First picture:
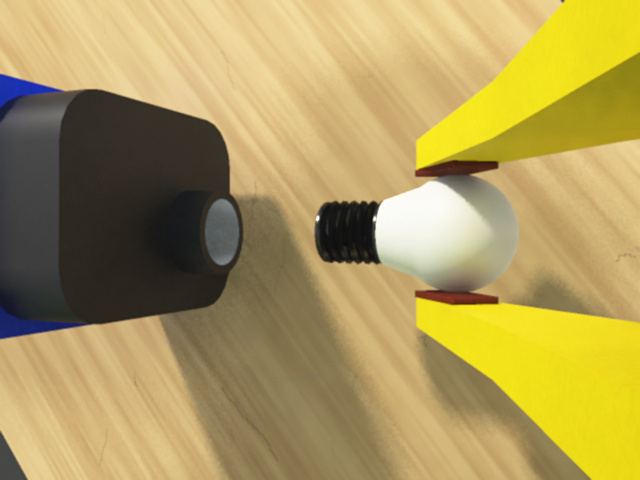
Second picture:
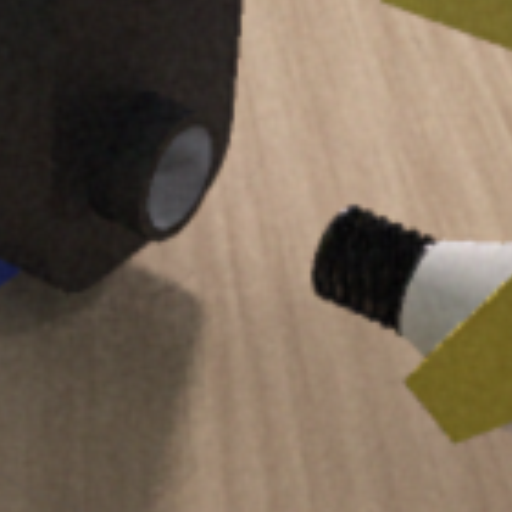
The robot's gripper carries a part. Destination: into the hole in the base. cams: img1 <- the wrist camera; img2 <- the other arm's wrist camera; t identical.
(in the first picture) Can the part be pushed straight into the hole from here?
Yes. It's lined up and straight, so push it straight in.
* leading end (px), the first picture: x=326, y=232
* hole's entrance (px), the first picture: x=222, y=232
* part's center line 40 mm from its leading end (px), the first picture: x=510, y=233
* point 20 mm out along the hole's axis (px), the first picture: x=300, y=231
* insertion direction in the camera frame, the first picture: [-0.92, 0.00, 0.39]
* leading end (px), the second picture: x=336, y=250
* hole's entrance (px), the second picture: x=180, y=177
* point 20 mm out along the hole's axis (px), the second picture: x=298, y=229
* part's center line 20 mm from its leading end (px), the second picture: x=467, y=308
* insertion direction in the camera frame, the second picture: [-0.80, -0.29, 0.52]
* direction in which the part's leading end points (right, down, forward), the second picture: [-0.80, -0.28, 0.53]
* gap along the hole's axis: 26.1 mm
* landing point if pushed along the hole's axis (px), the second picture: x=180, y=180
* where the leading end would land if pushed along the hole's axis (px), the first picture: x=223, y=232
